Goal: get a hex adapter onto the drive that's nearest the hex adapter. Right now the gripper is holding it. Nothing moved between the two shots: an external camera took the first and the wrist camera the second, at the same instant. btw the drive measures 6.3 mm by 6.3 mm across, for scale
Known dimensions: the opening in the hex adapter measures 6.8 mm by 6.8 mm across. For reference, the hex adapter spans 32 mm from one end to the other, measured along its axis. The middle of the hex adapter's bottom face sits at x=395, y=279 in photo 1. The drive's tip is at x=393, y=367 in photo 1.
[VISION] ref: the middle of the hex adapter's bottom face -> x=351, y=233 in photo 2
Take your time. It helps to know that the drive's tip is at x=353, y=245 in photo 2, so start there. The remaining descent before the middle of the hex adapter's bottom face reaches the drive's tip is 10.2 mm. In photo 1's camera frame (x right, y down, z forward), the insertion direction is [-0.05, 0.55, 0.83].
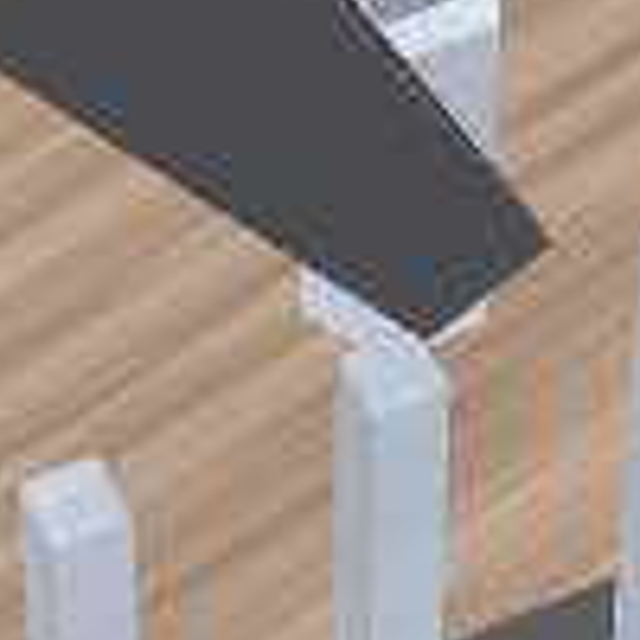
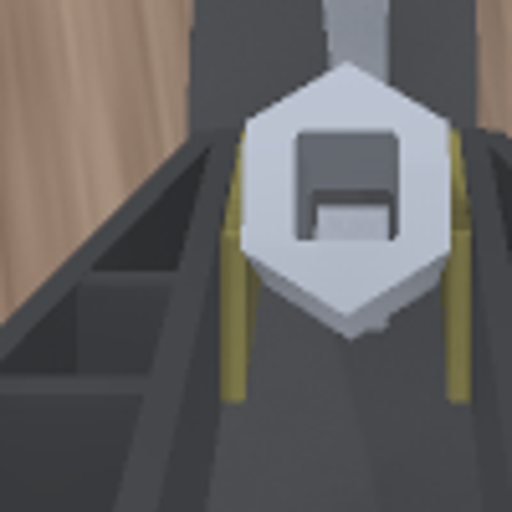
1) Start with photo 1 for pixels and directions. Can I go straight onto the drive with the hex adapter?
Yes. It's lined up and straight, so slide it straight on.
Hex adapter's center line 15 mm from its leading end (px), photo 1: x=398, y=143
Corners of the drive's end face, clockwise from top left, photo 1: x=344, y=354, x=409, y=328, x=443, y=379, x=378, y=406
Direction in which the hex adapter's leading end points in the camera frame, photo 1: [-0.05, 0.55, 0.83]
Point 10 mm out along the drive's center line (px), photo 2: x=351, y=234
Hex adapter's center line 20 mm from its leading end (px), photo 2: x=348, y=206
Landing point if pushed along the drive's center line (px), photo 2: x=353, y=245
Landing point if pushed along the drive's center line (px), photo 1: x=393, y=367
